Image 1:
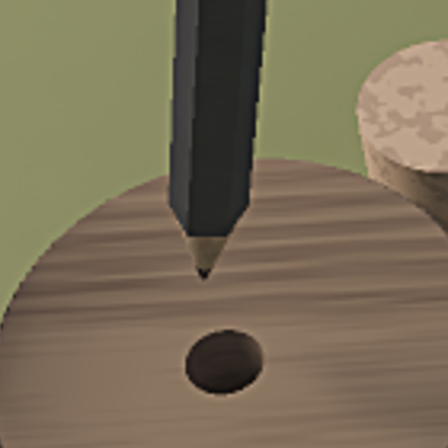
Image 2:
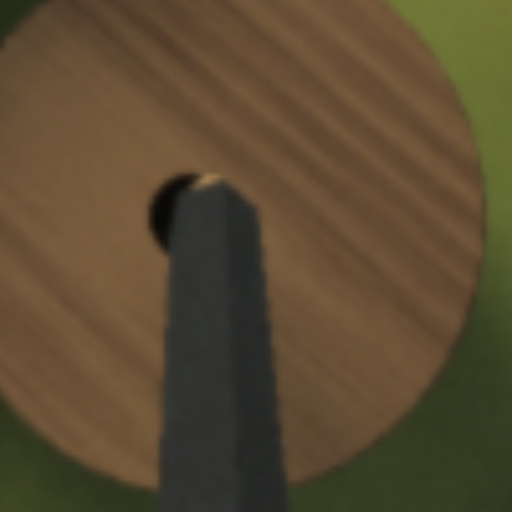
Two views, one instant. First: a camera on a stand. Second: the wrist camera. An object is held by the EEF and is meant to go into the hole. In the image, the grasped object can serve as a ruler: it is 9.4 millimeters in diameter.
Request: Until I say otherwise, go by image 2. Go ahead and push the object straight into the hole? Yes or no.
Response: No. Tilt the object's back end 3° right and 17° toward the top of the picture, pivoting on its leading end. Move the object 1.6 mm left and 4.3 mm toward the bottom of the picture. Then slide it straight in.
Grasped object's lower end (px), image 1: (203, 276)
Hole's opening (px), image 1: (224, 362)
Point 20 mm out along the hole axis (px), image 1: (207, 257)
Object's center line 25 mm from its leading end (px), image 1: (209, 185)
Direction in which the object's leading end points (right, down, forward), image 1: [-0.11, 0.58, 0.80]
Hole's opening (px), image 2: (191, 217)
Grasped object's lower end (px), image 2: (212, 174)
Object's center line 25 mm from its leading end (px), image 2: (214, 237)
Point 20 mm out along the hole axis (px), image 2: (202, 211)
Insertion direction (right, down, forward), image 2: [-0.09, 0.26, 0.96]
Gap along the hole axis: 11.4 mm
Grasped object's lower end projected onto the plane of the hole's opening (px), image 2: (205, 178)
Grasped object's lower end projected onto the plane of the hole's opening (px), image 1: (213, 334)

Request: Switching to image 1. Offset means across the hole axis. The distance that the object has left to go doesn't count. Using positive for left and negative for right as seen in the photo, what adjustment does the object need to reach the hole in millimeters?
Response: -0.8 mm
